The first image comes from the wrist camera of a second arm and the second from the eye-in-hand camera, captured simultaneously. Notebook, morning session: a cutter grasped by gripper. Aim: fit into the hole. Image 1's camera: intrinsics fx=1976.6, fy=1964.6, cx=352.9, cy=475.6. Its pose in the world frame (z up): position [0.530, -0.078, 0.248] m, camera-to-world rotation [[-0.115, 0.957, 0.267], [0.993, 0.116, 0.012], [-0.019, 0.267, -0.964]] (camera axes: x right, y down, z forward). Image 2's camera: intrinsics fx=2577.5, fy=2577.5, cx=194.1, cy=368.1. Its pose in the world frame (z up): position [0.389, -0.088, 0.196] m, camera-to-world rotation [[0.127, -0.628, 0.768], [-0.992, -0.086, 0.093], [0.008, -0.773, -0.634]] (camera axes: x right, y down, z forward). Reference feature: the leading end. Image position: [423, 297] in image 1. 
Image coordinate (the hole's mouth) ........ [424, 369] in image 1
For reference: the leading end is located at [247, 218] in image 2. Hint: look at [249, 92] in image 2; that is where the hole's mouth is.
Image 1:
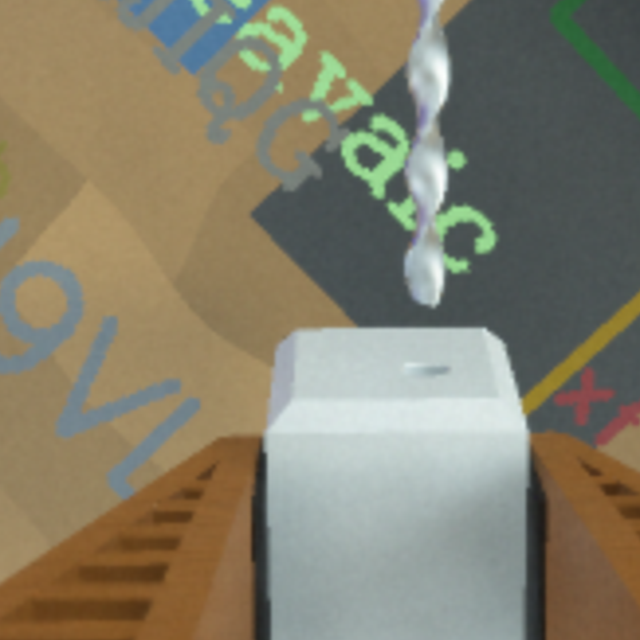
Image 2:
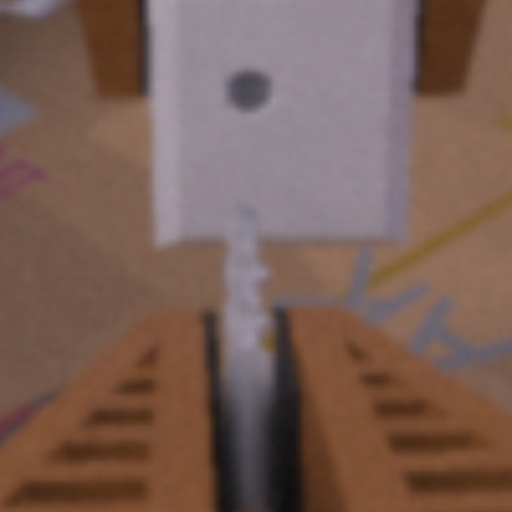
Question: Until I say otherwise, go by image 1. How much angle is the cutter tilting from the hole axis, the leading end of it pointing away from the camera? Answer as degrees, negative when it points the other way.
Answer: +11
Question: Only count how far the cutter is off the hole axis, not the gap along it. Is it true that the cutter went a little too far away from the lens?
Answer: Yes
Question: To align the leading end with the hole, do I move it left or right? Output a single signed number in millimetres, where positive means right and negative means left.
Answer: 0
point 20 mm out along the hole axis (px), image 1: [425, 142]
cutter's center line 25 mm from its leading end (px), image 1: [428, 33]
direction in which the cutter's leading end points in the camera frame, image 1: [0.00, 0.86, 0.51]
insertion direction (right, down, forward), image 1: [0.01, 0.94, 0.33]
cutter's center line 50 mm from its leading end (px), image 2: [251, 493]
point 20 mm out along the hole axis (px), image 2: [253, 223]
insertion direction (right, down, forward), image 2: [0.00, -0.58, 0.81]
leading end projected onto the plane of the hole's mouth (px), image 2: [246, 193]
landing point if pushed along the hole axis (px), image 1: [423, 340]
